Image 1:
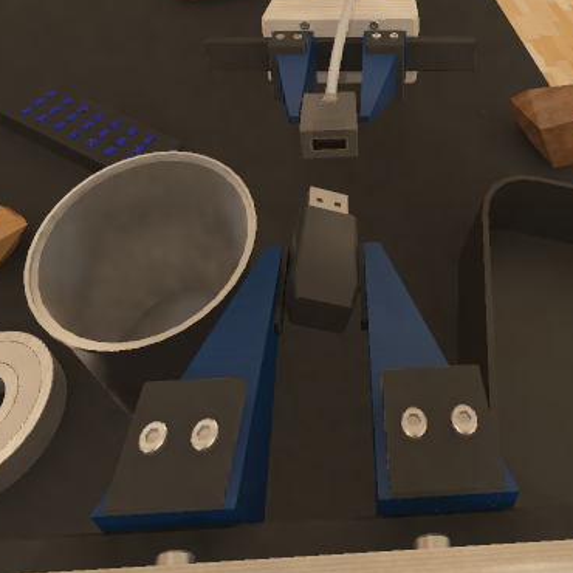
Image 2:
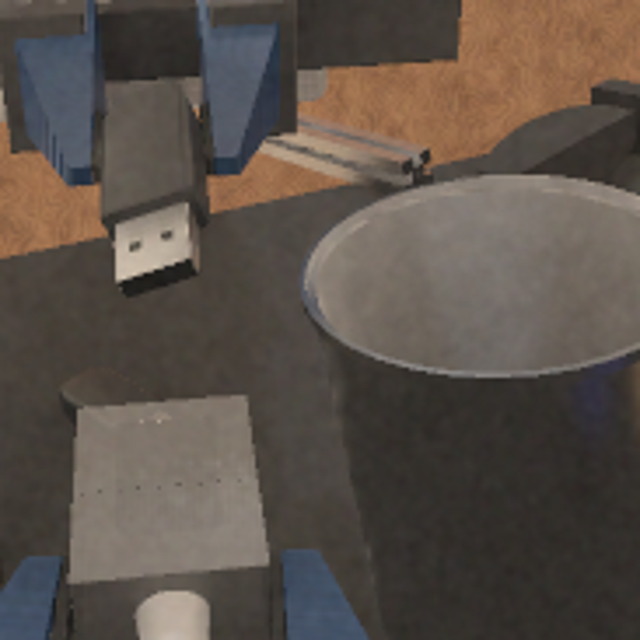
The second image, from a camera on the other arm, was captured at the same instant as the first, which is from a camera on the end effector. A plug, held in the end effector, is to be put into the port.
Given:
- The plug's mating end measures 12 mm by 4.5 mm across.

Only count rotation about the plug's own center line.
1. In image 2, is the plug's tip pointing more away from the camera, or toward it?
Toward
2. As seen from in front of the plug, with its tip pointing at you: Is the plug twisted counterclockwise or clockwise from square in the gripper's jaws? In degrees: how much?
Counterclockwise, 19 degrees
